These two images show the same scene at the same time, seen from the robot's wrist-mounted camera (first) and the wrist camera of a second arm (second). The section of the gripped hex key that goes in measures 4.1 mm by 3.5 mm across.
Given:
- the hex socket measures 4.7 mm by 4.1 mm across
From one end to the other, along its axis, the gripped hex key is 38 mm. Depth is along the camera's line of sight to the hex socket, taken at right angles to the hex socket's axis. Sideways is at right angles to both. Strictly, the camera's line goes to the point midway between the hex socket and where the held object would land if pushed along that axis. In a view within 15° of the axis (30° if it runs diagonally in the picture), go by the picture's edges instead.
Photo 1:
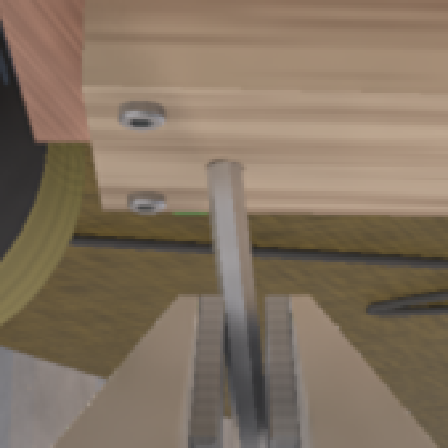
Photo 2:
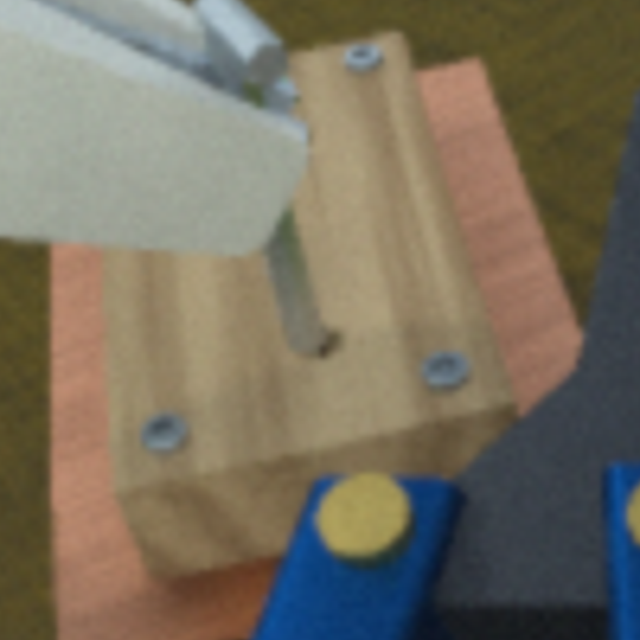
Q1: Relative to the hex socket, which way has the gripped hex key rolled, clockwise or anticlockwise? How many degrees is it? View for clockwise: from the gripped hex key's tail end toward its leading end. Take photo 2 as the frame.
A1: Can't tell exactly from this view: probably between 10 degrees clockwise and 26 degrees anticlockwise. A closer look or another angle would help.
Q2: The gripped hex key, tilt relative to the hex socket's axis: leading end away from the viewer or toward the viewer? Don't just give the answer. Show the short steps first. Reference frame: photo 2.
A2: Leading end at (307, 343)
30 mm back along its center line: (235, 70)
If it were straight, that would be at (237, 87)
The difference has a component of 18.9 px away from the viewer
At about 6.04 px/mm, that's 18.9 / 6.04 = 3.1 mm
Its tail end leans asin(3.1 / 30) = 6° that way, so its leading end points toward the viewer
So: Toward
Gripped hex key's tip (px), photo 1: (223, 165)
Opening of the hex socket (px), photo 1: (224, 167)
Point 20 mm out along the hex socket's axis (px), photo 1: (223, 343)
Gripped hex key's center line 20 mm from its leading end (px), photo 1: (242, 342)
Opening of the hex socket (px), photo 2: (322, 342)
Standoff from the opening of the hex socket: 0.3 mm
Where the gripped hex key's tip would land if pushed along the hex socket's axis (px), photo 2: (308, 346)
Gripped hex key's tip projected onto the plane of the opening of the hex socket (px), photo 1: (223, 163)
